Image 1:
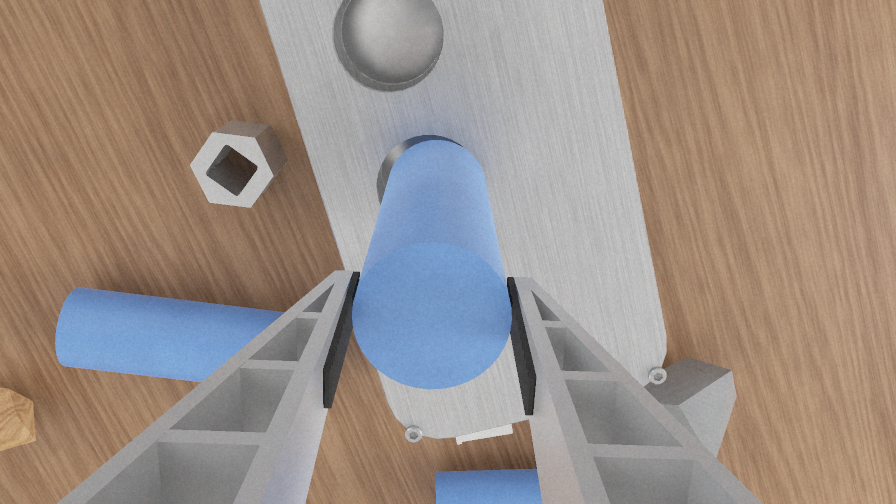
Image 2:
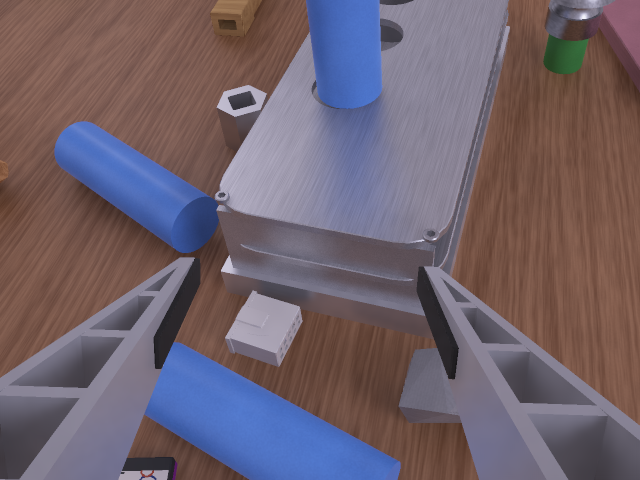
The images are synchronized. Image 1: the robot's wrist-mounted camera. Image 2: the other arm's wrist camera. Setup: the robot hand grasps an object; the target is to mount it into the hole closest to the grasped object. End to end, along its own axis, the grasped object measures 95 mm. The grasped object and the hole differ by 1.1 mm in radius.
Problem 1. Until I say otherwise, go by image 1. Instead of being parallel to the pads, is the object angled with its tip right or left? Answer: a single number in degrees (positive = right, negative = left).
0
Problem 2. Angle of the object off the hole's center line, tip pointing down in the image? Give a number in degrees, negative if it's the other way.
-1
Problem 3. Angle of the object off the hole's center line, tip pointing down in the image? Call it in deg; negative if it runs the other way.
-1
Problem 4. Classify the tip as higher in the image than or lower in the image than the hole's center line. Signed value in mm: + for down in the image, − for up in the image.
0.3
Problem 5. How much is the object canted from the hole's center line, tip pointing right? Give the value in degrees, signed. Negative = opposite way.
1
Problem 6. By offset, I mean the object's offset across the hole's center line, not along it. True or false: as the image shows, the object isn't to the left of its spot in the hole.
True
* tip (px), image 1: (436, 188)
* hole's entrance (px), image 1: (429, 187)
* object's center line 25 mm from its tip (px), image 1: (435, 211)
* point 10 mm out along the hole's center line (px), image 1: (429, 195)
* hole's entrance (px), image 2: (345, 87)
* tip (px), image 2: (349, 88)
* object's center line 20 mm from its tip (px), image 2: (346, 50)
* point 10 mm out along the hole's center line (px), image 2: (344, 68)
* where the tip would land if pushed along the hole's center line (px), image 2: (349, 89)
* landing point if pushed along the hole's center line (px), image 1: (436, 188)
